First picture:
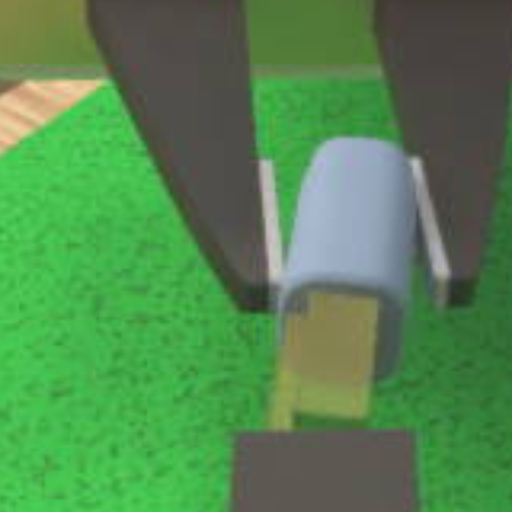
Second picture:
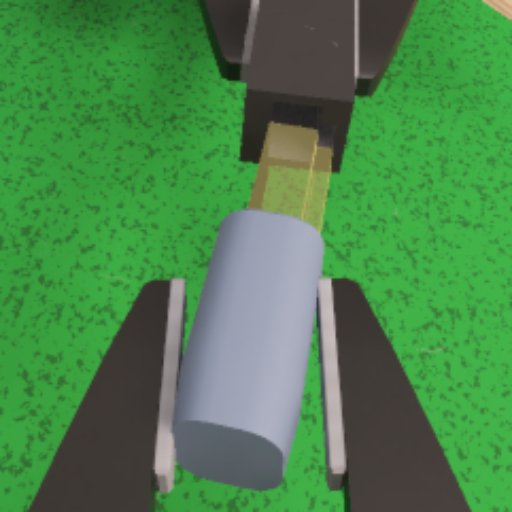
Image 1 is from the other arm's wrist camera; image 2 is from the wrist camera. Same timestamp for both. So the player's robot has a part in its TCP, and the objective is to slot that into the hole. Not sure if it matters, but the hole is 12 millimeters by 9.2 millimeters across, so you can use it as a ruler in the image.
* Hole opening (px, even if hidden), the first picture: (324, 487)
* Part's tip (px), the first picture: (325, 457)
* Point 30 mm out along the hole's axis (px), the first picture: (324, 253)
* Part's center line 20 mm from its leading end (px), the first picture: (345, 300)
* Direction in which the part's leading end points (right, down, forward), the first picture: [-0.09, 0.61, -0.79]
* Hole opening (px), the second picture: (294, 132)
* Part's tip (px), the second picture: (292, 152)
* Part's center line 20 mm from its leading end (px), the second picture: (264, 285)
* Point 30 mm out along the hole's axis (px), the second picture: (277, 342)
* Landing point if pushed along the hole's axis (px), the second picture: (294, 133)
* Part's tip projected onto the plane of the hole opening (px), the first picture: (325, 488)
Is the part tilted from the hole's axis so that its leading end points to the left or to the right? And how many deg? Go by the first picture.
Left, 6 degrees
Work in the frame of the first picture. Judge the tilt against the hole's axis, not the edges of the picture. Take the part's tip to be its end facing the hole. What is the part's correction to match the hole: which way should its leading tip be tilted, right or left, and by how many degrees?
Right, 6 degrees
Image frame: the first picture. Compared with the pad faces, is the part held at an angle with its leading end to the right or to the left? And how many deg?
Left, 12 degrees
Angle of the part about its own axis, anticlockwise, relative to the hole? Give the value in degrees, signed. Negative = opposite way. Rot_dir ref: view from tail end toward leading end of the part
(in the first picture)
4
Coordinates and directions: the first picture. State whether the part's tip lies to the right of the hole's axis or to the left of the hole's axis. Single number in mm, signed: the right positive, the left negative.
0.0
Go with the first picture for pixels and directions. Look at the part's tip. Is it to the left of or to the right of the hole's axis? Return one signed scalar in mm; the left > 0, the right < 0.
0.0
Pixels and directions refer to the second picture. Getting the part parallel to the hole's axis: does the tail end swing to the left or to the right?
Right
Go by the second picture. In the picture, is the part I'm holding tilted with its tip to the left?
No
